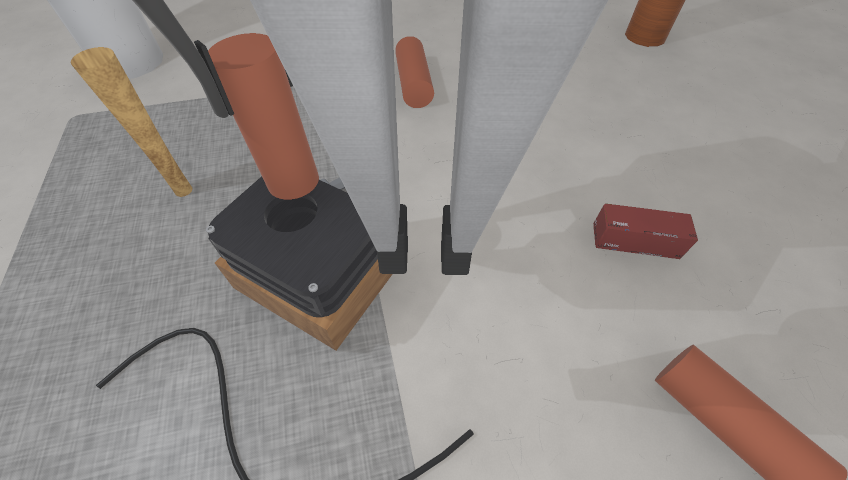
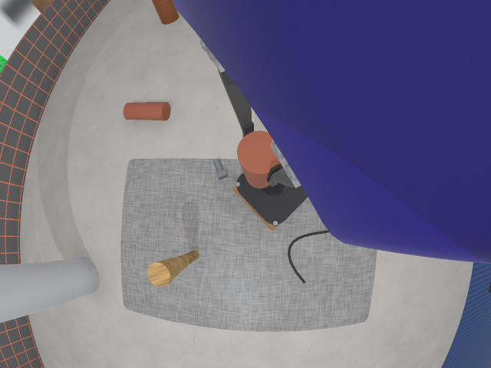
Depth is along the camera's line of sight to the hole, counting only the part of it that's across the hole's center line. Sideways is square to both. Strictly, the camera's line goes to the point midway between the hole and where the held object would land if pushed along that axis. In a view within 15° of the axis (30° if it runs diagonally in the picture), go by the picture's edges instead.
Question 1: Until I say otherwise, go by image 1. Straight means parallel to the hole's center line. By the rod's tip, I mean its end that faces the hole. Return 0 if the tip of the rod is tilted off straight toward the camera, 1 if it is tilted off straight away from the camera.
0
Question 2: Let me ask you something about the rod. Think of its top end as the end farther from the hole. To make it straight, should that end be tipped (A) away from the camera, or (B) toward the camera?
B
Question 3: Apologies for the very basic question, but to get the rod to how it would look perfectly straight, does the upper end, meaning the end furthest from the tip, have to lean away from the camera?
No
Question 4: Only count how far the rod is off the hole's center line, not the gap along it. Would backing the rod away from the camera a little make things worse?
Yes
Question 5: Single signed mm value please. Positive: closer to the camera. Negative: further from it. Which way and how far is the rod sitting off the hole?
-14
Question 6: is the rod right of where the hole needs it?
yes
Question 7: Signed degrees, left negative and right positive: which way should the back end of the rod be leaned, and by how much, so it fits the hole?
+2°
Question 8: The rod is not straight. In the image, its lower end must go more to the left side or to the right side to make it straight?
left
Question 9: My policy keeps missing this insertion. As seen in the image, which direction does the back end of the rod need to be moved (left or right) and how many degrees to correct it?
Right, 2 degrees
